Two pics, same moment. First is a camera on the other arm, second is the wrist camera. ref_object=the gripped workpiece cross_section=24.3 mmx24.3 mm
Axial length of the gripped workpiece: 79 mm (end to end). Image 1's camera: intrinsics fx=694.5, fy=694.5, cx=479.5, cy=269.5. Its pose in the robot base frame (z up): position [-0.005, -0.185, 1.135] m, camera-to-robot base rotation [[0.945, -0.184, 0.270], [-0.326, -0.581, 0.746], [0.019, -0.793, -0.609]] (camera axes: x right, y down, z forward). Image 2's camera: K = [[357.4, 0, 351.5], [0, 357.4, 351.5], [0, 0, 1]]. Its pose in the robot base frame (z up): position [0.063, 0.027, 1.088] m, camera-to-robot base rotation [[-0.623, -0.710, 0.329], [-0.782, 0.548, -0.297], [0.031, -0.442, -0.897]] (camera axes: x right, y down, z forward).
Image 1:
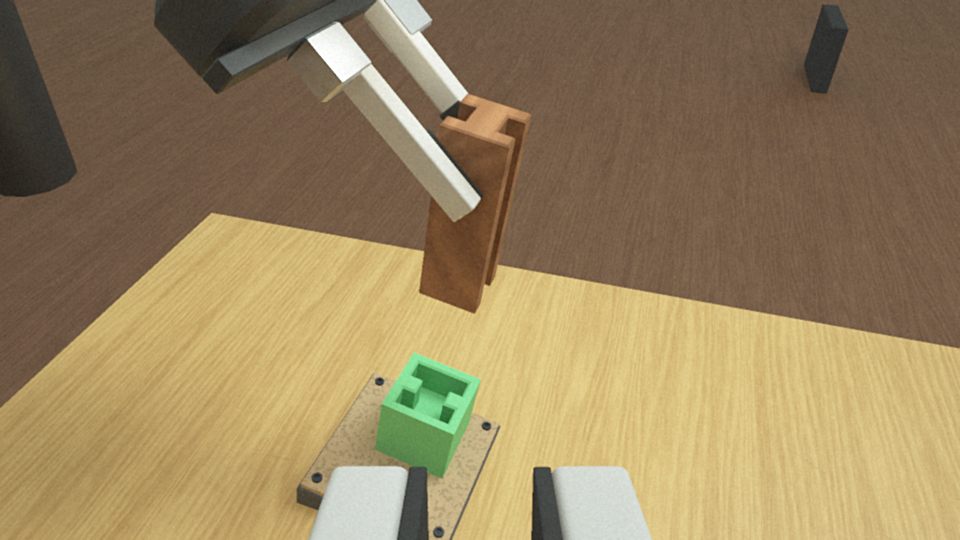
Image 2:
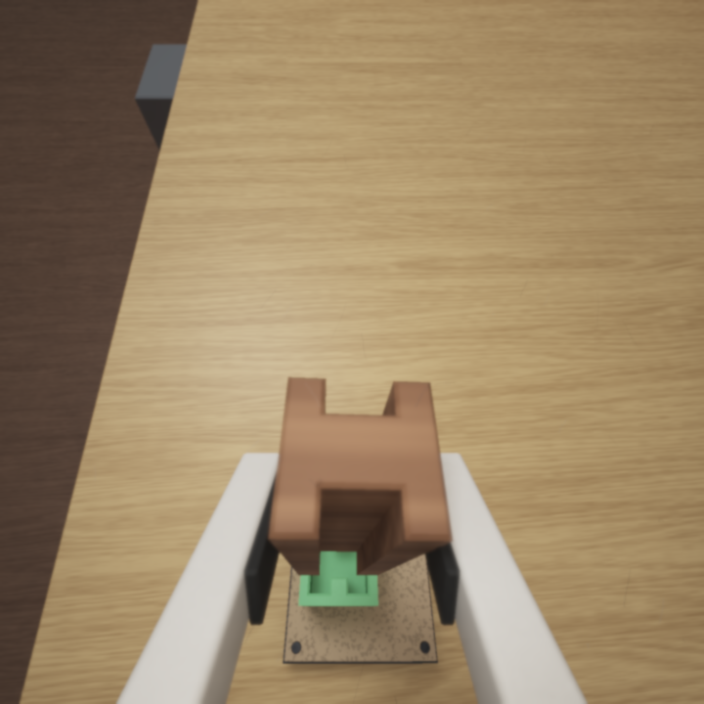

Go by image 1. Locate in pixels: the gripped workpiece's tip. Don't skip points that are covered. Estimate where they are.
(457,286)
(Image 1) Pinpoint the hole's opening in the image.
(432,391)
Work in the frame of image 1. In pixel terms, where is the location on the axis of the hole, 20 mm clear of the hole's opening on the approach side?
(438,363)
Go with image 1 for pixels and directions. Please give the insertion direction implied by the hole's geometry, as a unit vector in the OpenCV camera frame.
[-0.18, 0.74, 0.64]
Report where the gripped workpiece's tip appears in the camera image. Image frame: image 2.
(338,532)
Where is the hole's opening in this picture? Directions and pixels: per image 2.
(339,559)
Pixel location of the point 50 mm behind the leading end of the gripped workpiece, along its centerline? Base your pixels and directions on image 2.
(348,495)
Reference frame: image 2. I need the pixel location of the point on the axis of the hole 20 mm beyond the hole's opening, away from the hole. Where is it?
(339,554)
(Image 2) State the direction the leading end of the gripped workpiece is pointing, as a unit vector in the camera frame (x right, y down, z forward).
[-0.07, 0.57, 0.82]
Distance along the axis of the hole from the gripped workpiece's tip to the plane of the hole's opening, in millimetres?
68.8 mm
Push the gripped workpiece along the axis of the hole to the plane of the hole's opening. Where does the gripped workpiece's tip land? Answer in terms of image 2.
(338,557)
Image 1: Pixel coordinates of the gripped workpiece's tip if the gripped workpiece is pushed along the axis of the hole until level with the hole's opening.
(434,391)
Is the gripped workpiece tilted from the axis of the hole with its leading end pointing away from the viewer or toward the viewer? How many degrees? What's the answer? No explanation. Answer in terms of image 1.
away, 2°
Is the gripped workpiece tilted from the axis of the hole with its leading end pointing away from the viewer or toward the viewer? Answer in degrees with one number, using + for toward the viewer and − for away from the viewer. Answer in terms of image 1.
-2
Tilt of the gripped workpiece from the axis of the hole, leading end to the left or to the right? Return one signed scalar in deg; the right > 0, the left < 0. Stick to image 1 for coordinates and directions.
+2
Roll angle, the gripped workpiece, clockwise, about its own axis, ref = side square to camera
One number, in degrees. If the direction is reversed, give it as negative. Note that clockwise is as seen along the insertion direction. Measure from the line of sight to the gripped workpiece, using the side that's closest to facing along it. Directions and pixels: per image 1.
+15
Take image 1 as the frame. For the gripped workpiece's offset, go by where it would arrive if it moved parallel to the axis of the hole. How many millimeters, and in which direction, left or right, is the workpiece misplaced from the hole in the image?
1.0 mm, right
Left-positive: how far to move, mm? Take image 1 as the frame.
1.0 mm
